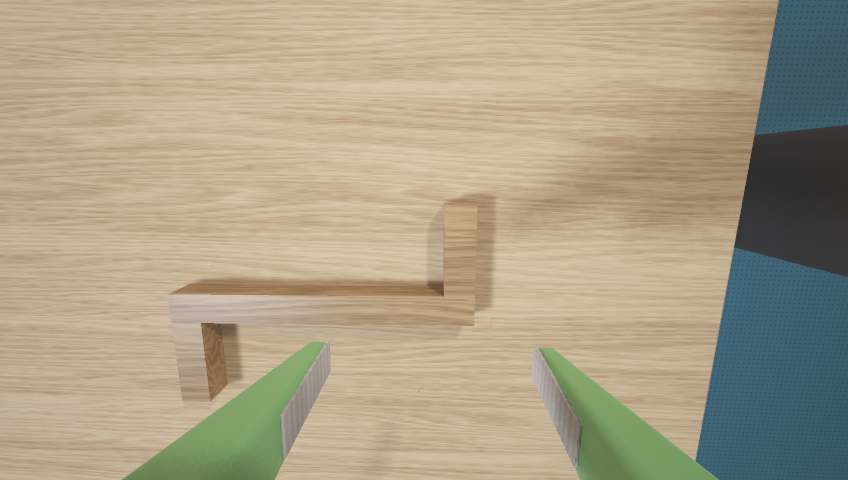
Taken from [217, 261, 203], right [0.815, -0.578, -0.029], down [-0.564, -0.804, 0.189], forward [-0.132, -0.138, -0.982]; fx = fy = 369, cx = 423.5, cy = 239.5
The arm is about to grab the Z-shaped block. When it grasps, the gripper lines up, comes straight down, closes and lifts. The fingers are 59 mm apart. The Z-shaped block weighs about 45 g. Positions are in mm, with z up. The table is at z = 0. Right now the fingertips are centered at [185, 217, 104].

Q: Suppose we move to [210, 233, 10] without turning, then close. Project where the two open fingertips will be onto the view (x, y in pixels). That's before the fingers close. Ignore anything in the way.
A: [398, 219] and [510, 222]

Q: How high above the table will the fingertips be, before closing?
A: 10 mm

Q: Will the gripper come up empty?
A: No

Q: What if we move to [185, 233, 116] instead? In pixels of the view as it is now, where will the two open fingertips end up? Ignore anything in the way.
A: [278, 331] and [511, 337]

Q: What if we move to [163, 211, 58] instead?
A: [329, 340] and [468, 344]
